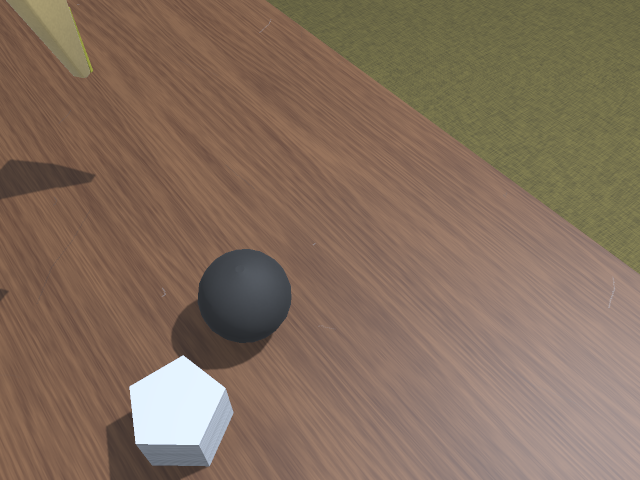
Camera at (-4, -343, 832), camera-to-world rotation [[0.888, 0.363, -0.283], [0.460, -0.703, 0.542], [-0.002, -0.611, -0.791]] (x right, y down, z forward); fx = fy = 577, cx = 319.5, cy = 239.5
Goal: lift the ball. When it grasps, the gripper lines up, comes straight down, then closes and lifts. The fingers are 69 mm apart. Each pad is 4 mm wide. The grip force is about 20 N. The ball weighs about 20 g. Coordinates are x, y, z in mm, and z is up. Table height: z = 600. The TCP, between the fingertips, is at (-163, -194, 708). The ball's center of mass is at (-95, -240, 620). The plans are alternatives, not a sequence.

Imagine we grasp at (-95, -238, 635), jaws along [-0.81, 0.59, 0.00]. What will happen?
It slips out of the fingers as they lift.

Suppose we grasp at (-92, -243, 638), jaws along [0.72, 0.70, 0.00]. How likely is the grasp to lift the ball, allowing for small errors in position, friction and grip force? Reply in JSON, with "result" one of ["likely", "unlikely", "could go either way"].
{"result": "unlikely"}

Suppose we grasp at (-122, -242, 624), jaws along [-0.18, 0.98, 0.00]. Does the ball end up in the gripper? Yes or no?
No
